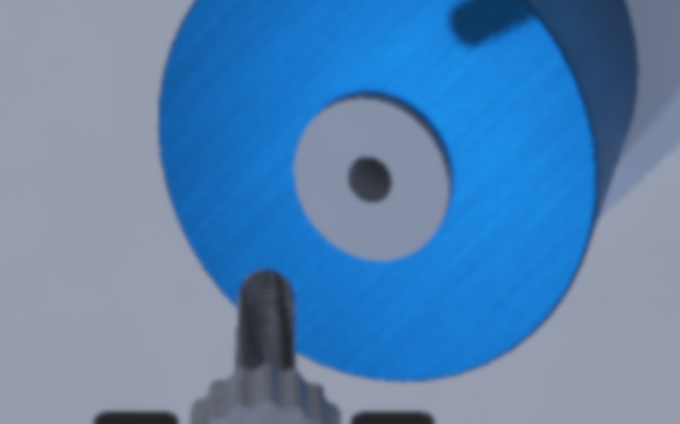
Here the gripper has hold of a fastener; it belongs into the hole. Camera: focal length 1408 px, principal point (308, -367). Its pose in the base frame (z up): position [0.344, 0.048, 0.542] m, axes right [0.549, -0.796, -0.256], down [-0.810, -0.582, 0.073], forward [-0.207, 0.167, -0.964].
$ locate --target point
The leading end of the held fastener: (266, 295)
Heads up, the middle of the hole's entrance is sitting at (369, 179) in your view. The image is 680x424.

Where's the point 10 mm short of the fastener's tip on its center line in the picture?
(265, 356)

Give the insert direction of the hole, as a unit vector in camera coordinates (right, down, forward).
[0.33, 0.00, 0.94]

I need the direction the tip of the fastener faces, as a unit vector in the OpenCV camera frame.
[-0.02, -0.01, 1.00]

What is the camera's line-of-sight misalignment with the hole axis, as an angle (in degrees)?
27

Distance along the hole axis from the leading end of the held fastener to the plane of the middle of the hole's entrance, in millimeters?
36.4 mm

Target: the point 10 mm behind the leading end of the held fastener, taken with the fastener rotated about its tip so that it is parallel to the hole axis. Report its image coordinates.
(221, 351)

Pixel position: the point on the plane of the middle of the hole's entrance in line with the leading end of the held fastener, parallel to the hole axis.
(383, 150)

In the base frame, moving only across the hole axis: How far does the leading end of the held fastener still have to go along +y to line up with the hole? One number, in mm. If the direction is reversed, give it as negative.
-0.7

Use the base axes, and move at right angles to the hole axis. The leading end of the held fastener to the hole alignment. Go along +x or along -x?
-x

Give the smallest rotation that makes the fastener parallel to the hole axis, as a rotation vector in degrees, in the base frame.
[-17, -11, 1]

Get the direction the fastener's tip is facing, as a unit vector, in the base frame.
[-0.21, 0.19, -0.96]

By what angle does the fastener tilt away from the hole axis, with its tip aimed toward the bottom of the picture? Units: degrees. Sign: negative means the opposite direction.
-1

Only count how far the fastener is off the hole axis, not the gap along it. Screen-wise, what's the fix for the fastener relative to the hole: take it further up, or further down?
Take it further down on the screen.

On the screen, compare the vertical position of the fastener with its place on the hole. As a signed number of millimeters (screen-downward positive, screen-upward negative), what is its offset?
-3.4 mm

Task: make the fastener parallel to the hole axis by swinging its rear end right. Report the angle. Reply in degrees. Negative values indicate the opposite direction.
-21

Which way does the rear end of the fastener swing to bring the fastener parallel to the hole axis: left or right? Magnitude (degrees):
21° left
